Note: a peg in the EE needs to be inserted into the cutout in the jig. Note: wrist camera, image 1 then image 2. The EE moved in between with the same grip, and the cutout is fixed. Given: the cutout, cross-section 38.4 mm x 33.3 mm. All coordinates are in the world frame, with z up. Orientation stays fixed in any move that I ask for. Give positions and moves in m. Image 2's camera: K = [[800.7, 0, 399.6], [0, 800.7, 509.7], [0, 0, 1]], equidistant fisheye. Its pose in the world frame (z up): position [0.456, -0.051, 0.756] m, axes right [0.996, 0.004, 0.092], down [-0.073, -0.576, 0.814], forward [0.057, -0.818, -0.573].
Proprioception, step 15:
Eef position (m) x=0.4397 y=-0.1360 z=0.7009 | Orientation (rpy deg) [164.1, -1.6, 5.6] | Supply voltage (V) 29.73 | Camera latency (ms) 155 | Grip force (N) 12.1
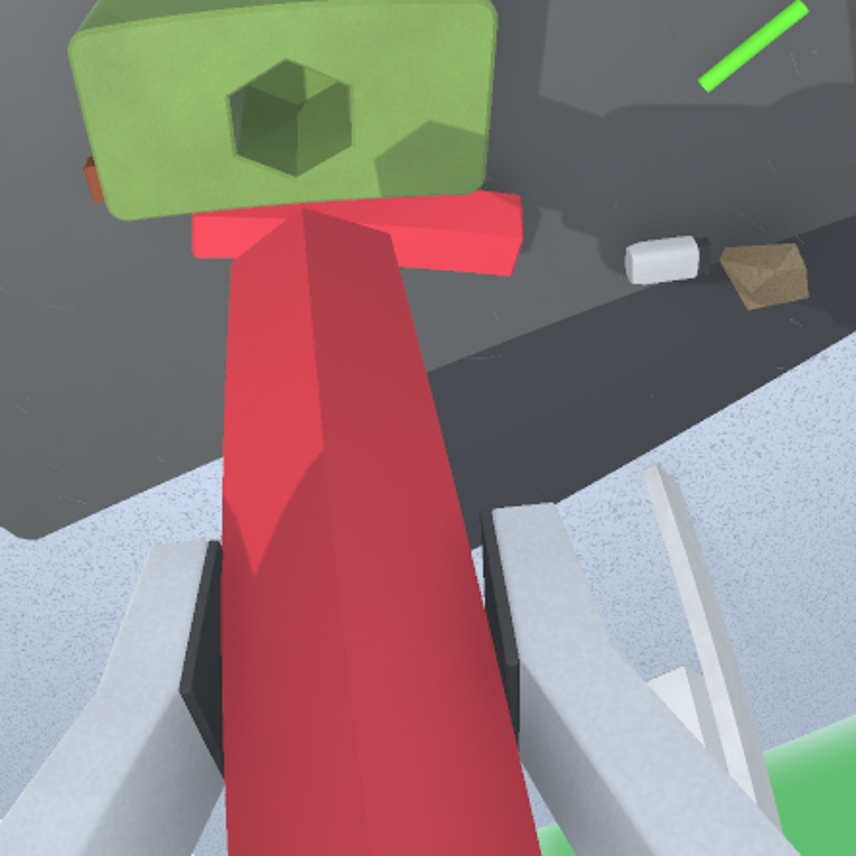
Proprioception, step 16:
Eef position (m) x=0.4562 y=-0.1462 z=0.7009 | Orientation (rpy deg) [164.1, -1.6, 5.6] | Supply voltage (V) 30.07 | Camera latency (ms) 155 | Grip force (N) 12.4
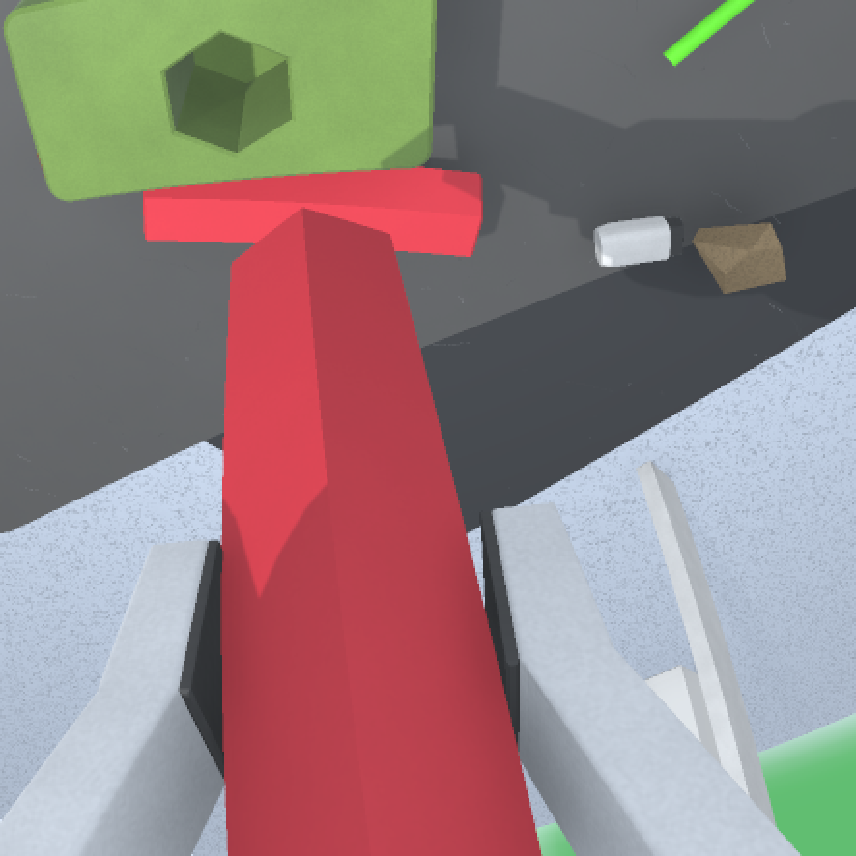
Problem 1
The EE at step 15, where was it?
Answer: x=0.4397 y=-0.1360 z=0.7009
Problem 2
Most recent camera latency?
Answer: 155 ms
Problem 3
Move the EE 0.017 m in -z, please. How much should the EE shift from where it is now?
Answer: x=0.0000 y=0.0000 z=-0.0170
